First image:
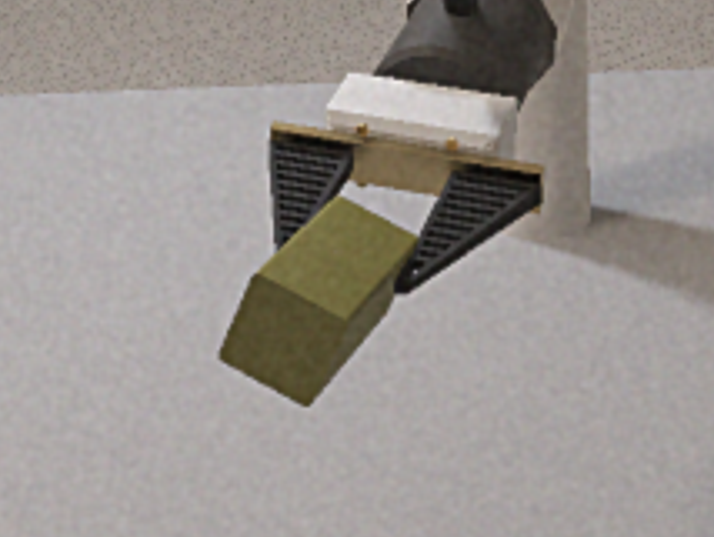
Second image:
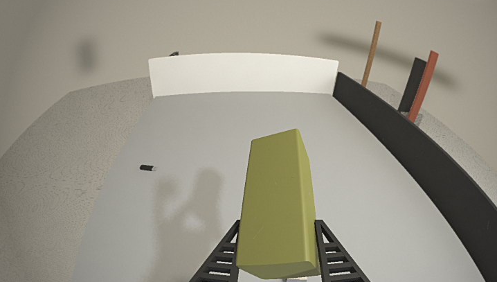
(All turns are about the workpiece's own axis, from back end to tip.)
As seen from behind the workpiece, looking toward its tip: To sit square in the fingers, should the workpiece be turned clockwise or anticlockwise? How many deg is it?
Clockwise, 19 degrees
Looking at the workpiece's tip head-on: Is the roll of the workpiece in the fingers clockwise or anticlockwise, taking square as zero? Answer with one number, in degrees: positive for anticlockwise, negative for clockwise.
-19
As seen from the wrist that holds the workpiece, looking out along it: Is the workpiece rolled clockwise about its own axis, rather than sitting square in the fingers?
No
